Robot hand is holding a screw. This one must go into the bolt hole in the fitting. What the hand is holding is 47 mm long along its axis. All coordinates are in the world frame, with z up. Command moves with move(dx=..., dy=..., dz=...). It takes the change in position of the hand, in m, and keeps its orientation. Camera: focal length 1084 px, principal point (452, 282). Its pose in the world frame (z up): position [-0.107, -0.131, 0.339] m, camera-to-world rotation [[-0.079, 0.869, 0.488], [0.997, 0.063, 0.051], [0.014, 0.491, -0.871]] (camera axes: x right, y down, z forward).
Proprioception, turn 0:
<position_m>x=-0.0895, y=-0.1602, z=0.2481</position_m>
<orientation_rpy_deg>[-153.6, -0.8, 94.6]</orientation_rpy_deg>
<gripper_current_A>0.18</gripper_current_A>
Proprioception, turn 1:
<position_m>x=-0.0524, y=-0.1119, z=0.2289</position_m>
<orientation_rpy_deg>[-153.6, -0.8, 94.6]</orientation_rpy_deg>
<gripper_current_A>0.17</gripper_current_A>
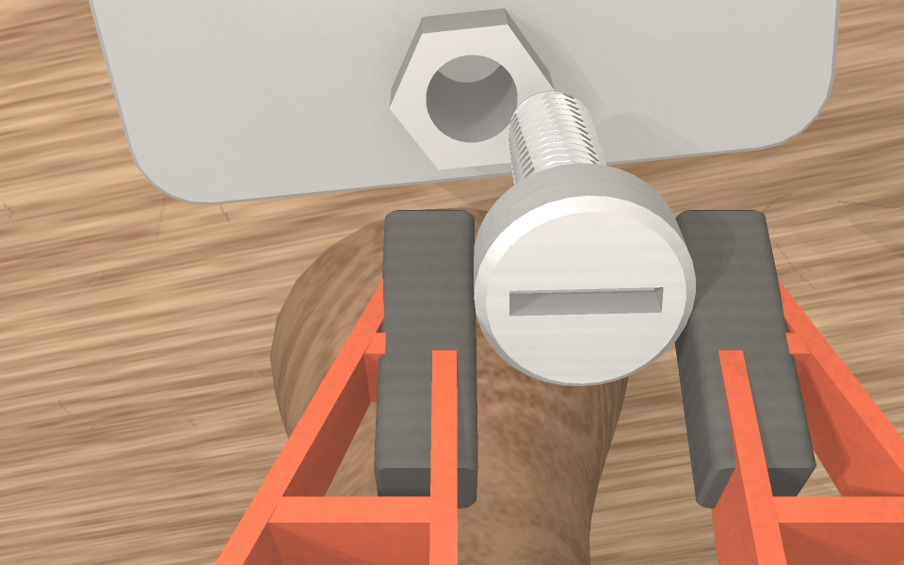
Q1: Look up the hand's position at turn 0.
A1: x=-0.0895, y=-0.1602, z=0.2481
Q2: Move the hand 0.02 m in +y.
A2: move(dx=0.0000, dy=0.0200, dz=0.0000)
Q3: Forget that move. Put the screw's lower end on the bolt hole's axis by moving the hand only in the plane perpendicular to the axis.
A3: move(dx=-0.0020, dy=-0.0110, dz=0.0000)
